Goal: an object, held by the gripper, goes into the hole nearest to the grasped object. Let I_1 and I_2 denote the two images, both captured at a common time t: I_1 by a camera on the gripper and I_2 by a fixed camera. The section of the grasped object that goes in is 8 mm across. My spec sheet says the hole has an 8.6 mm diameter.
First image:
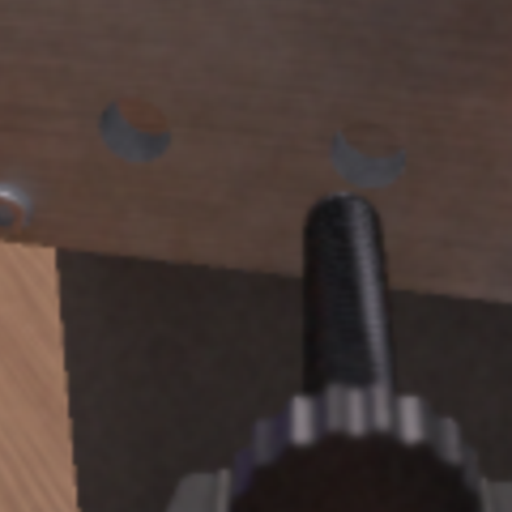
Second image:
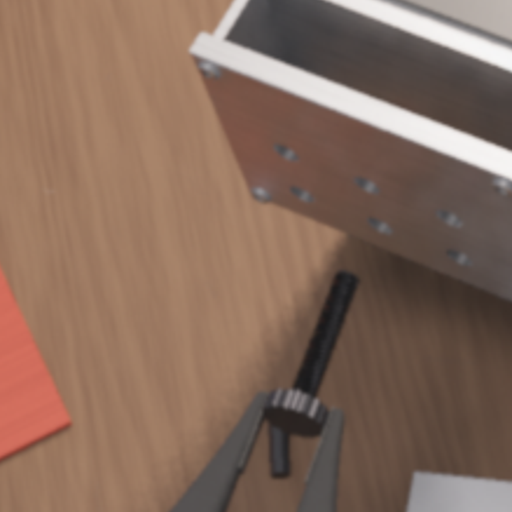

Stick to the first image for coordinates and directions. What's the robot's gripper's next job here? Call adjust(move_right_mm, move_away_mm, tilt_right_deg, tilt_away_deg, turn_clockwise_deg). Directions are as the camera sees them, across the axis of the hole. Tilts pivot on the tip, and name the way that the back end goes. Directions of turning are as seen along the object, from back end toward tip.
adjust(0.5, 3.2, -9, 7, 0)
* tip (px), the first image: (342, 225)
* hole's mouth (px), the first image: (367, 155)
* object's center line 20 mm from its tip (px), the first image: (347, 327)
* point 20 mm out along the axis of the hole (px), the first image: (339, 251)
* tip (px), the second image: (347, 276)
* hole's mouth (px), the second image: (379, 225)
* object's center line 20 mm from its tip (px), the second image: (326, 334)
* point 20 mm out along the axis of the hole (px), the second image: (349, 281)
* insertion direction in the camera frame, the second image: [0.40, -0.81, 0.42]
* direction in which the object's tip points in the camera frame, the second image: [0.24, -0.81, 0.53]
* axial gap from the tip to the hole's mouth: 0.020 m
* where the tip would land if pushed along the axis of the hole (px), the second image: (378, 221)
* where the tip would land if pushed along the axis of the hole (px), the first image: (371, 130)
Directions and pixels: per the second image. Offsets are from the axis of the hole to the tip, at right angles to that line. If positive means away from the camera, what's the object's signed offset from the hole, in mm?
-3 mm
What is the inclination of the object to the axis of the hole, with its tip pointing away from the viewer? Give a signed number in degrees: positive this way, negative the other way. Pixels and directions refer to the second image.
9
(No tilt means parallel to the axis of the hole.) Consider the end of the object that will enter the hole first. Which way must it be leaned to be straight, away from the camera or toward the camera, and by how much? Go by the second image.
Toward the camera, 9°
